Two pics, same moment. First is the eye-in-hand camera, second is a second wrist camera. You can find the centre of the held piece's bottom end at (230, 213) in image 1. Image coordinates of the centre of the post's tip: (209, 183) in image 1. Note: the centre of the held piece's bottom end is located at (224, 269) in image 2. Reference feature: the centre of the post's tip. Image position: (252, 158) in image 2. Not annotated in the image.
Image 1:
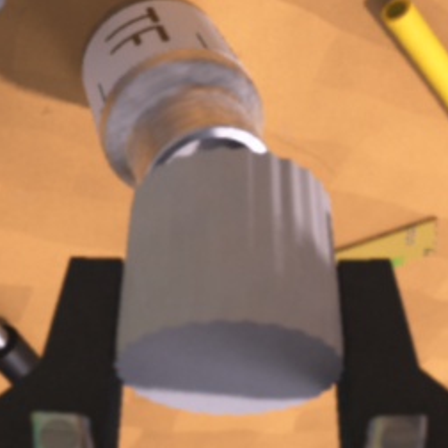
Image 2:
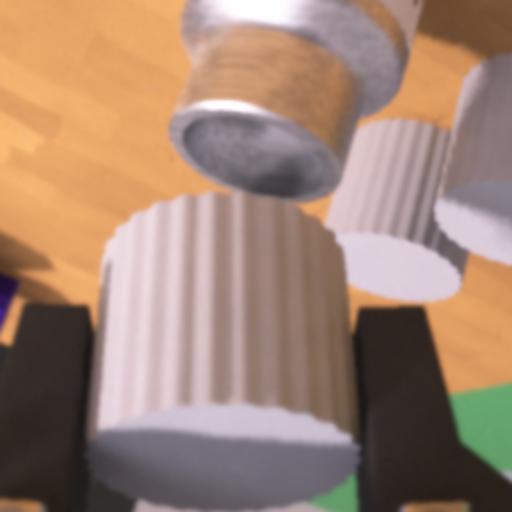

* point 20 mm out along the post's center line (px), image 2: (202, 303)
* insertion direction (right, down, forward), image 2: [0.31, -0.86, 0.41]
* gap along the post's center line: 13.5 mm
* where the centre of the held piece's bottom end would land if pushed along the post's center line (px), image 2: (256, 176)
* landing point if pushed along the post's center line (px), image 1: (206, 162)
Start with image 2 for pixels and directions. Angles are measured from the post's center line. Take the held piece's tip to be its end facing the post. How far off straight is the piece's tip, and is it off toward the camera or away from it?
16°, away from the camera
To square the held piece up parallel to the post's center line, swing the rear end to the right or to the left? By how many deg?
left, 15°
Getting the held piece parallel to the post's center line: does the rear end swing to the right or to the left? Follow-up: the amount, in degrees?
left, 15°
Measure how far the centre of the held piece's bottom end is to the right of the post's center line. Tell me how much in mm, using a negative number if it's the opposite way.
+1.1
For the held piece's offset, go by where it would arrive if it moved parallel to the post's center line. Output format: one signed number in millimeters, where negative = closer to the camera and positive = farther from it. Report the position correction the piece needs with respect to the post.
-4.4
